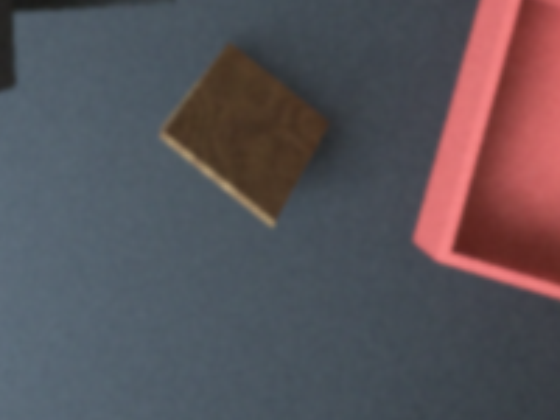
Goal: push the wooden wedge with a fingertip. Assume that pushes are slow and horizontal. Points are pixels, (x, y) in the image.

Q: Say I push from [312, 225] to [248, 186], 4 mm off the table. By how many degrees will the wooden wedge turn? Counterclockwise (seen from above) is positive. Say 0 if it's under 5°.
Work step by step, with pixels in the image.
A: In the image, it goes mostly left.
The center of mass is at [237, 139].
The push's line passes below the center of mass.
Pushing left, below the center of mass, turns it clockwise.
Answer: -29
